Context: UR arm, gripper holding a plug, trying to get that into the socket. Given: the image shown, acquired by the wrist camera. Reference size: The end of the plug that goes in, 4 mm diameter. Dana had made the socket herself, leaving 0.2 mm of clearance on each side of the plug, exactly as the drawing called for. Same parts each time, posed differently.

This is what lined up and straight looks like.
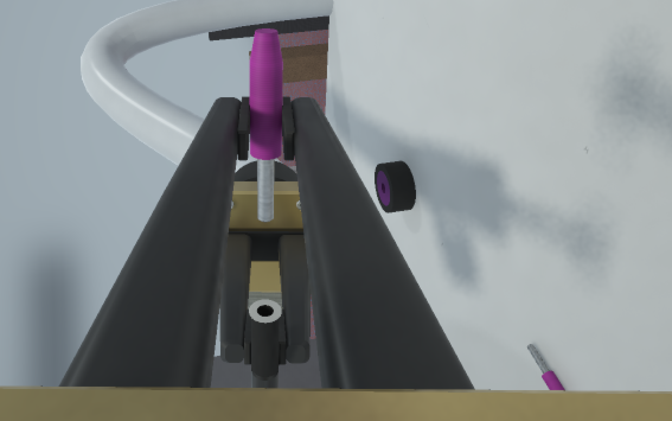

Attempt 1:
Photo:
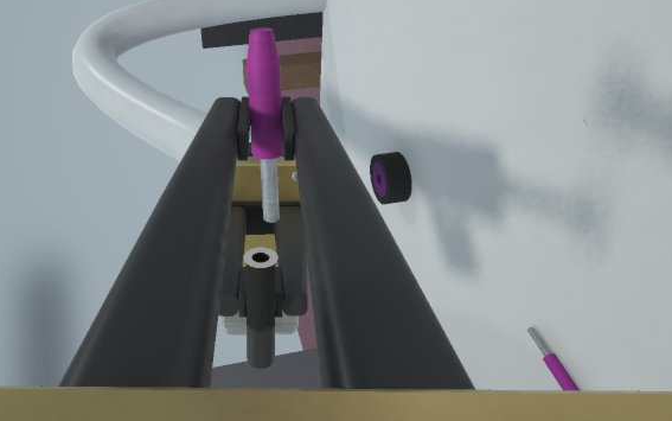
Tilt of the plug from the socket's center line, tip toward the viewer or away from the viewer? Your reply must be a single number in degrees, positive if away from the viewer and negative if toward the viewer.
0
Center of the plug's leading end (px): (271, 219)

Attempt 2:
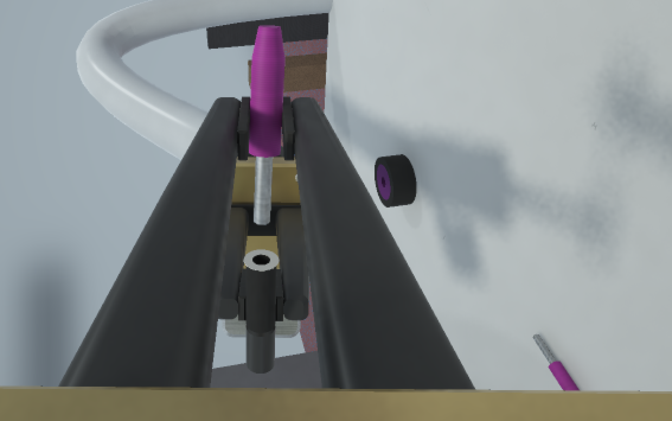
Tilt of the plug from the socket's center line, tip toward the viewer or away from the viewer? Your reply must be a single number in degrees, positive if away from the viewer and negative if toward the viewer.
-5
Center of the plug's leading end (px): (261, 222)

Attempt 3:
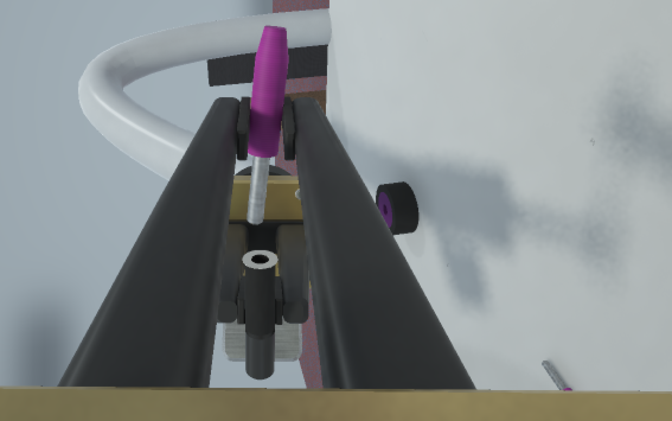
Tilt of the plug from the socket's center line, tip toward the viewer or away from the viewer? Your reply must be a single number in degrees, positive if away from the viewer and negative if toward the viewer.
0
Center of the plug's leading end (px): (254, 222)
